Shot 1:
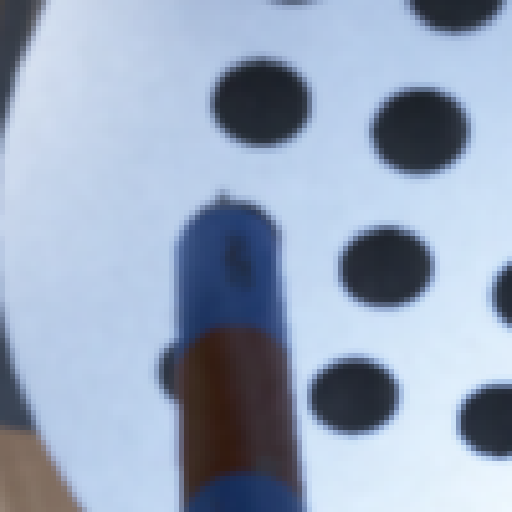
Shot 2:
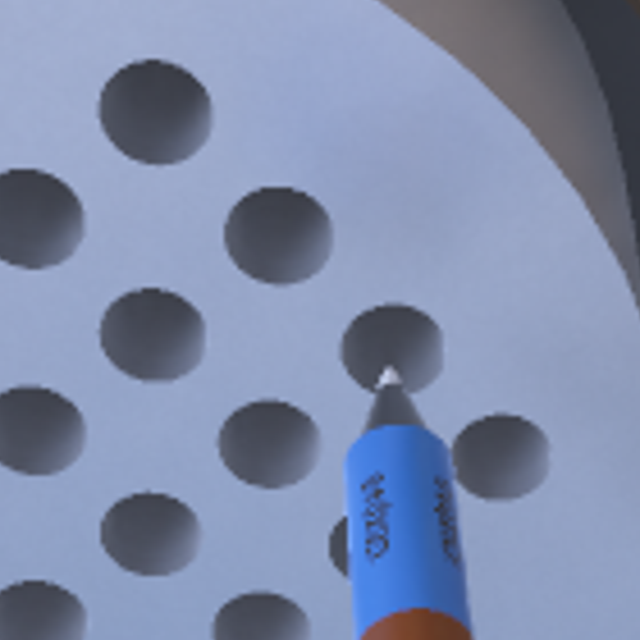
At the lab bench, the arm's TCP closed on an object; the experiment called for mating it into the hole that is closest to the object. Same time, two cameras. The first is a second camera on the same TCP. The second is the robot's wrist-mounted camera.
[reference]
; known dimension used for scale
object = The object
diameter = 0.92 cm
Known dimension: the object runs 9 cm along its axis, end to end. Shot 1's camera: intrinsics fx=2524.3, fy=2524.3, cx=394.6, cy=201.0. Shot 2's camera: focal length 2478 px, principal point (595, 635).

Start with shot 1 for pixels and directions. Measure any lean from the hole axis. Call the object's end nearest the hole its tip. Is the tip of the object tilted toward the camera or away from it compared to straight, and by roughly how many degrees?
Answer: Away from the camera, 6°

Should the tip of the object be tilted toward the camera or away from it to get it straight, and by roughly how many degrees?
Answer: Toward the camera, 6°

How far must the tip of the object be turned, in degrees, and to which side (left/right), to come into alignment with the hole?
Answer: 3 degrees, right

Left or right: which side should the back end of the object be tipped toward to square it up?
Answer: Left

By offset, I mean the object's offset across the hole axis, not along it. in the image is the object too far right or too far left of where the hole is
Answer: too far left

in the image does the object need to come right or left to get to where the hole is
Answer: right

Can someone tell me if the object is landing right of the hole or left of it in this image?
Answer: It's landing left of it.

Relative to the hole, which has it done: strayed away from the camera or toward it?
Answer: away

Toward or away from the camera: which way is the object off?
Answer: Away from the camera

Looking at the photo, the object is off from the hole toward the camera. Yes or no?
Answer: No
